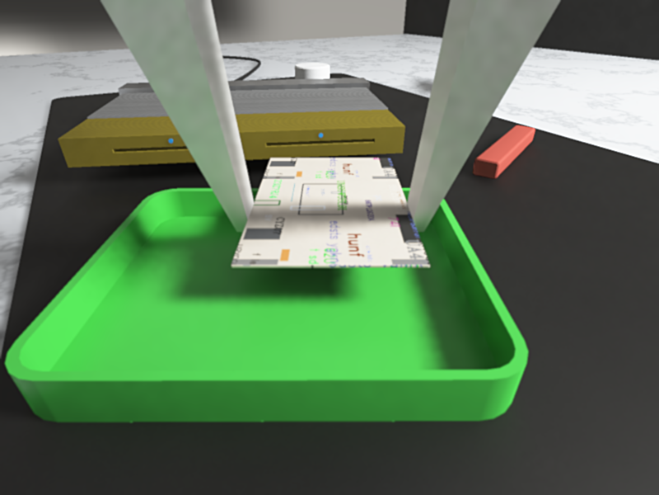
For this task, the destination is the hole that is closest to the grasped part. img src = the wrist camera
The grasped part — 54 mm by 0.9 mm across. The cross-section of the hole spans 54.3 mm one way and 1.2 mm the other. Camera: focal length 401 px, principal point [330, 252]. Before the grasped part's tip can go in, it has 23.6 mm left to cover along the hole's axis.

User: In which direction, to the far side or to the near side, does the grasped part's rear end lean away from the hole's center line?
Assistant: near side

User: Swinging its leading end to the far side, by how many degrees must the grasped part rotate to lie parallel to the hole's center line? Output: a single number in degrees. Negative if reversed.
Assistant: -2
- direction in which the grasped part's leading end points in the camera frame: [0.00, -0.54, 0.84]
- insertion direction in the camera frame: [-0.13, -0.53, 0.84]
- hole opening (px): [320, 142]
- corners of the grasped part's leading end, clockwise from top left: [273, 157], [387, 157], [386, 159], [274, 159]
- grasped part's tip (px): [330, 158]
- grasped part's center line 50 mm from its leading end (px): [330, 207]

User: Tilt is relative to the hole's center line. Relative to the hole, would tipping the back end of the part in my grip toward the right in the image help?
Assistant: Yes

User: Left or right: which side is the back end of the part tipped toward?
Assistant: Left
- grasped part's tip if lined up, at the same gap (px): [326, 158]
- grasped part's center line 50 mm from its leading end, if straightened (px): [348, 207]
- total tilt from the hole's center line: 7 degrees
